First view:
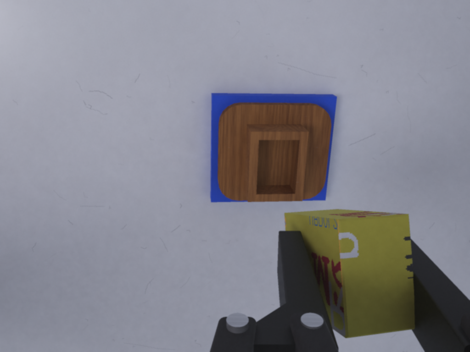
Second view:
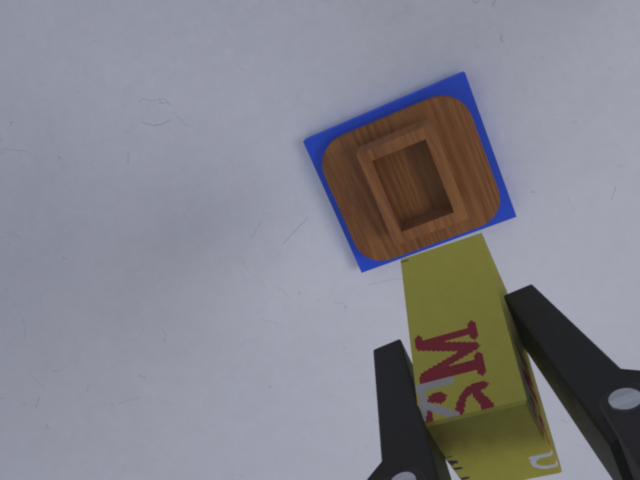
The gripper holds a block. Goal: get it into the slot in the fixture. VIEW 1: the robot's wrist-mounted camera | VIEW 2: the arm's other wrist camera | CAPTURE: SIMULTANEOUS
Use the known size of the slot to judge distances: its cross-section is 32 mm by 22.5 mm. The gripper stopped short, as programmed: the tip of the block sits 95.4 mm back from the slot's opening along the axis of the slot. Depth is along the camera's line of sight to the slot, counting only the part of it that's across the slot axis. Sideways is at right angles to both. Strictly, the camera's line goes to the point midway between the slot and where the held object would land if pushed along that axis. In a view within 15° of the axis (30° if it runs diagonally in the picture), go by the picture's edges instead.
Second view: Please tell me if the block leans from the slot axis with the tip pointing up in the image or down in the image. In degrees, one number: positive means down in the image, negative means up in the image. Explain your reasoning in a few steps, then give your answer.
Tip at [459, 283]
30 mm back along its center line: [481, 389]
If it were straight, that would be at [476, 344]
The difference has a component of 51.0 px down in the image
At about 4.29 px/mm, that's 51.0 / 4.29 = 11.9 mm
Its tail end leans asin(11.9 / 30) = 23° that way, so its tip points up in the image
Answer: -23
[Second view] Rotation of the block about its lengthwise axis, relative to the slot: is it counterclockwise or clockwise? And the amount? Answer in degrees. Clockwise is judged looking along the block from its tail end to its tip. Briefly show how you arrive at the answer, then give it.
Across its tip, its midline runs from [423, 294] to [496, 272]
Matched to the slot, that would run from [423, 293] to [496, 272]
So it's rolled about 2° counterclockwise
Answer: 2° counterclockwise
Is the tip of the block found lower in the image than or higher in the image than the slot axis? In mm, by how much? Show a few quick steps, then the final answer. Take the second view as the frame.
Tip at [459, 283], slot at [413, 186]
Gap along the axis ≈ 95.4 mm
Pushed straight in, it lands at [431, 186]
Its miss has a component of 0.6 px up in the image
Scale that way ≈ 2.44 px/mm
Offset = 0.6 / 2.44 = 0.2 mm
Answer: 0.2 mm higher
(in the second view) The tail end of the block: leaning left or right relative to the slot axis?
right
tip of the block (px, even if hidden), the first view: [313, 252]
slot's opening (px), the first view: [277, 167]
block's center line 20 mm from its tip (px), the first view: [338, 261]
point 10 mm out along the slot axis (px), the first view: [281, 173]
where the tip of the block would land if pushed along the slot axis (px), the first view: [265, 163]
